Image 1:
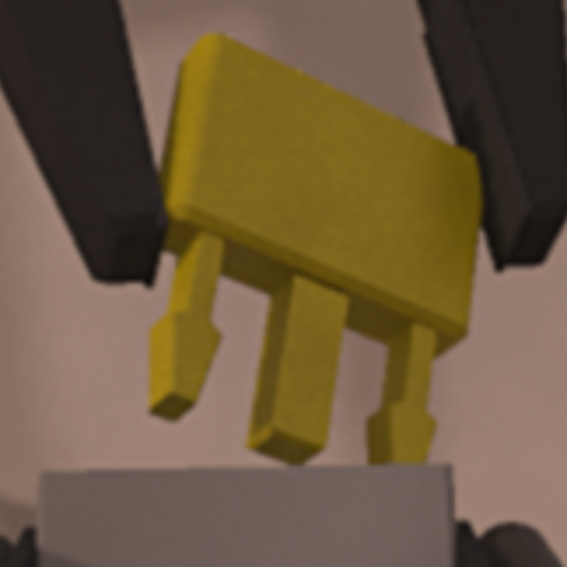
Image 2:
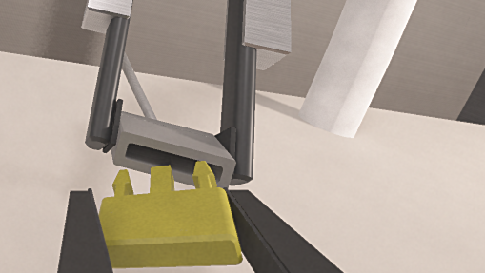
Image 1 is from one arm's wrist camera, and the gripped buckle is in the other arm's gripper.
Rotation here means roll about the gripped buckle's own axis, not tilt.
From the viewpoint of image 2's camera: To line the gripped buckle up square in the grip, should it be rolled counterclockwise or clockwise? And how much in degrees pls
16° clockwise
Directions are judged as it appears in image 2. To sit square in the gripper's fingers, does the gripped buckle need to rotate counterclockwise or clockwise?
Clockwise
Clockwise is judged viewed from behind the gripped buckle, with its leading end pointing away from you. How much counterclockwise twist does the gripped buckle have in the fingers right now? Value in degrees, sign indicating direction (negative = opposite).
+16
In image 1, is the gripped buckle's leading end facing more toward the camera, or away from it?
Toward
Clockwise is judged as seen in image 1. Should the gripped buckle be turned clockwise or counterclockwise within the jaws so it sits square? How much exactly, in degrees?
16° counterclockwise
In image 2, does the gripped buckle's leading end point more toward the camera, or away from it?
Away
